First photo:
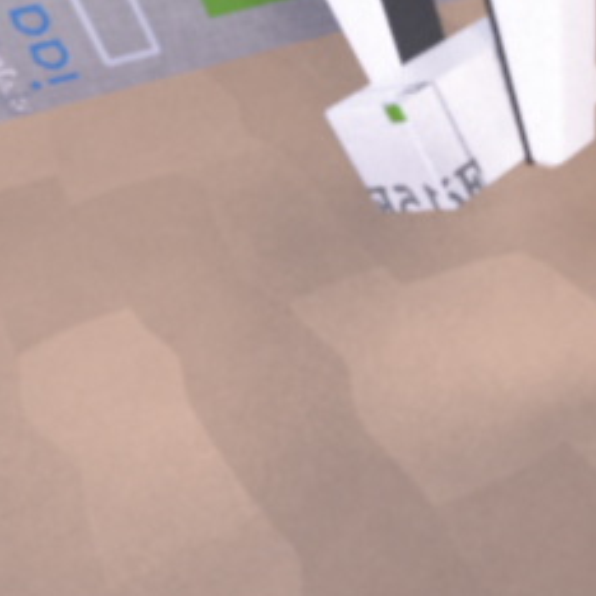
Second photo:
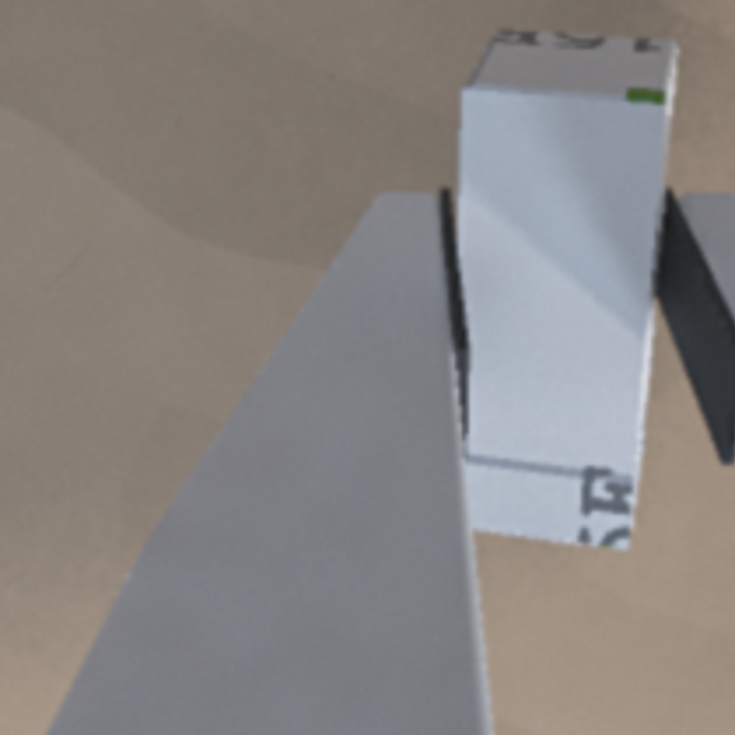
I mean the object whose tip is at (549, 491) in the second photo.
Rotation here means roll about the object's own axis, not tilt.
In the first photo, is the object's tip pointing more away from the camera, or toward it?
Toward
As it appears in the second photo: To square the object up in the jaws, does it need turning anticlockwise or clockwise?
Anticlockwise
